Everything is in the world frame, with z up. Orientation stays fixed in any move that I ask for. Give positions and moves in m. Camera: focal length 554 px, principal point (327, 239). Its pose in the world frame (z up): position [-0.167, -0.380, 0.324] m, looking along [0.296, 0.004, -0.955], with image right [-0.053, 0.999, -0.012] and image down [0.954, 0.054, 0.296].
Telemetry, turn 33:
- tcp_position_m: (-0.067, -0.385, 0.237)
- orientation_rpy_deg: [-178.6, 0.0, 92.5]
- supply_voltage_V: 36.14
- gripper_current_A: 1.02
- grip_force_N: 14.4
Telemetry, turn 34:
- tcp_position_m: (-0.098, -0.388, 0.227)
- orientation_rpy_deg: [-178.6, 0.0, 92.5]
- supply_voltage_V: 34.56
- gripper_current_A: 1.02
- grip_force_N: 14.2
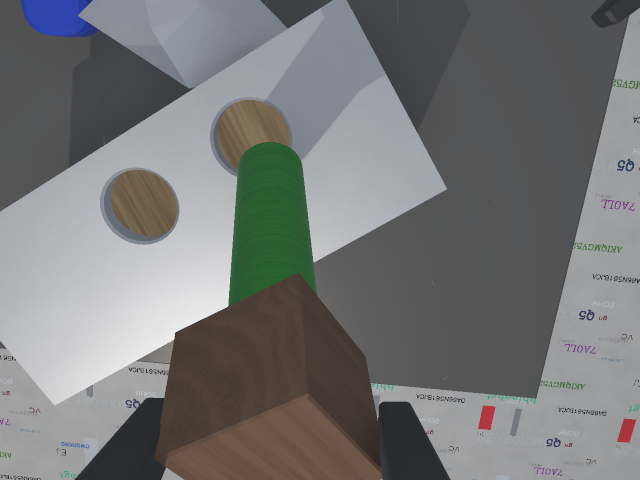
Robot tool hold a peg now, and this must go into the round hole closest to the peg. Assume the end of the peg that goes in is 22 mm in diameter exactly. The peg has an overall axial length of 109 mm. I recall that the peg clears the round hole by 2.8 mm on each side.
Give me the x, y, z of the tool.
(-0.098, -0.388, 0.227)

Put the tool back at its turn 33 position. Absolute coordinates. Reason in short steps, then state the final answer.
Now at (-0.098, -0.388, 0.227)
Move by (0.031, 0.003, 0.010)
x: -0.098 + 0.031 = -0.067
y: -0.388 + 0.003 = -0.385
z: 0.227 + 0.010 = 0.237
Answer: (-0.067, -0.385, 0.237)

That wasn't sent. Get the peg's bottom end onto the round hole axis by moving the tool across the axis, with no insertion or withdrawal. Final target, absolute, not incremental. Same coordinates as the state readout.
(-0.106, -0.397, 0.227)
